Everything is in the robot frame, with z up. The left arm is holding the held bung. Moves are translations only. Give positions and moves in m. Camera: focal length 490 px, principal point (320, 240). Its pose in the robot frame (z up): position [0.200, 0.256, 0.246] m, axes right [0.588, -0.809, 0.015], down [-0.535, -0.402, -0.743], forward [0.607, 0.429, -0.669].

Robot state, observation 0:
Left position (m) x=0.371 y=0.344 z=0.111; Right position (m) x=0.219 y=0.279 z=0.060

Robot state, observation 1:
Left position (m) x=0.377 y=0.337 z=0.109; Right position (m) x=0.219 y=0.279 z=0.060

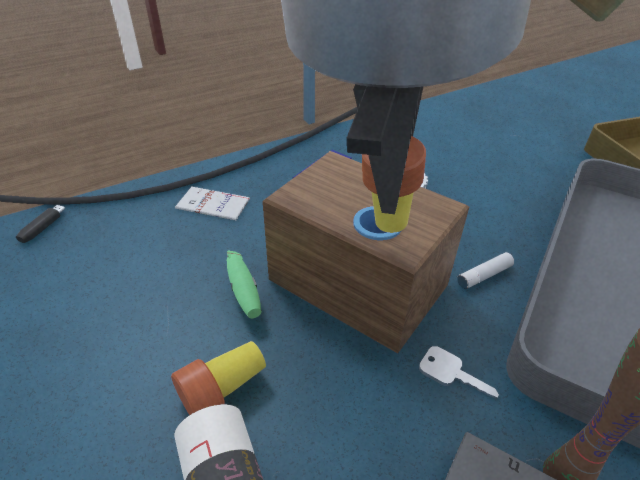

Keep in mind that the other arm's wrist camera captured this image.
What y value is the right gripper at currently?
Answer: 0.279

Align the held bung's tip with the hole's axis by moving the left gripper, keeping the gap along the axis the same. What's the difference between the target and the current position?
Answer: x=0.010 y=0.013 z=0.000

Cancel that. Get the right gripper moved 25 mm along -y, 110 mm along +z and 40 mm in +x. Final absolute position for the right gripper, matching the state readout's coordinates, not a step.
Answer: x=0.259 y=0.254 z=0.170
